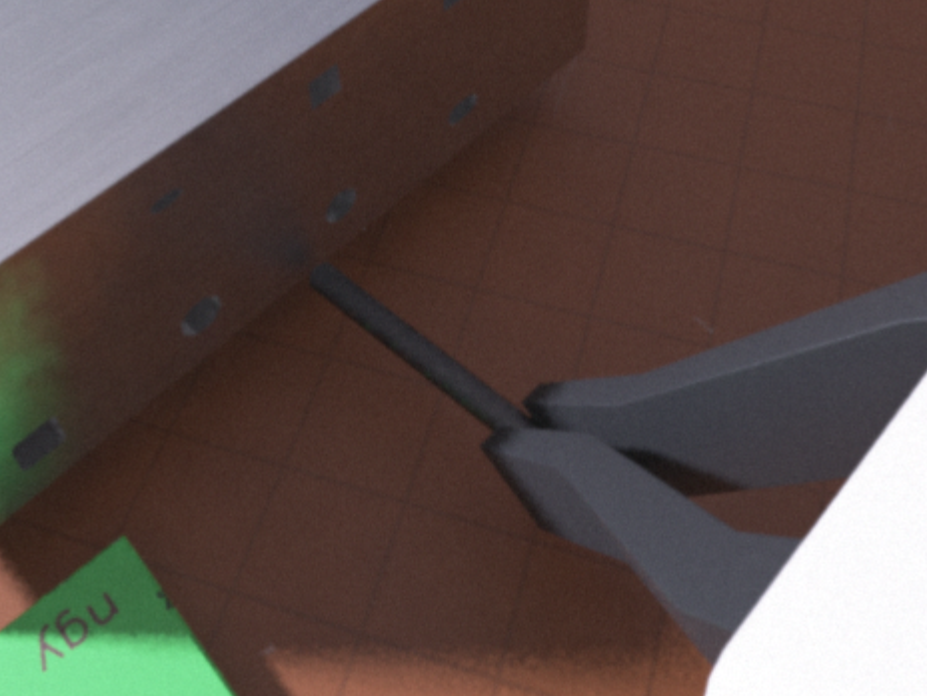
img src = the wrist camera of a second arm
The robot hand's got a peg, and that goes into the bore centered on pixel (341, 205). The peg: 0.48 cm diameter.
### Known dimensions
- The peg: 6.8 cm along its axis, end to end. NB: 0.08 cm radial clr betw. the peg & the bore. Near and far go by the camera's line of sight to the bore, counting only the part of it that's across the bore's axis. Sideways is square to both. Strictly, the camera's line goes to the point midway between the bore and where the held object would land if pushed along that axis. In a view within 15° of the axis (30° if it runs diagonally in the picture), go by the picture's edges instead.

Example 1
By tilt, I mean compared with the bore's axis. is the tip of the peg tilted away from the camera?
yes
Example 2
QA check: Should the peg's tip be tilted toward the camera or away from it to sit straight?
The tip should be tilted 4° toward the camera.
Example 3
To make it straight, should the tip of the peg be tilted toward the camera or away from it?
The tip should be tilted 4° toward the camera.
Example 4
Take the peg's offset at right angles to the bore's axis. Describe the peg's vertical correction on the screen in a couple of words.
Move it up
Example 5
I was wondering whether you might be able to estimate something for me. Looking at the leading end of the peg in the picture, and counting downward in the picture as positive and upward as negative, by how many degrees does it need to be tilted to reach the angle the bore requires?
-3°
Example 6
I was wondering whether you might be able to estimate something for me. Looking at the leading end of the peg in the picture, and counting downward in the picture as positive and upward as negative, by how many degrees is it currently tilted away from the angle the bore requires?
+3°
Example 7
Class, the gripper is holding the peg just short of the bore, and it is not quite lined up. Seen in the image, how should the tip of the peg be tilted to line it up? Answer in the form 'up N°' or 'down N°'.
up 3°
